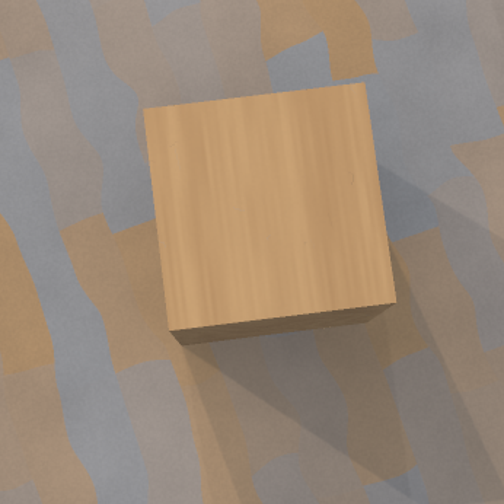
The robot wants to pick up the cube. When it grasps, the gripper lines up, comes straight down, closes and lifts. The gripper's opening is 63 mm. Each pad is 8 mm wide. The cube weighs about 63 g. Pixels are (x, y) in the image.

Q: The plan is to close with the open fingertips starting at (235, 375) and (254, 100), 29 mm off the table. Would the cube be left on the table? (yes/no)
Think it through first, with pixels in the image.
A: Way in: clear.
The fingers overlap it by 18 mm from their tips.
Width at the pads: 49 mm
Once gripped, the pads press on it about 10° from head-on.
Weight: about 63 g
Center of mass: (265, 225), 5 mm horizontally from the middle of where it's gripped
The pads can hold that.
Answer: no
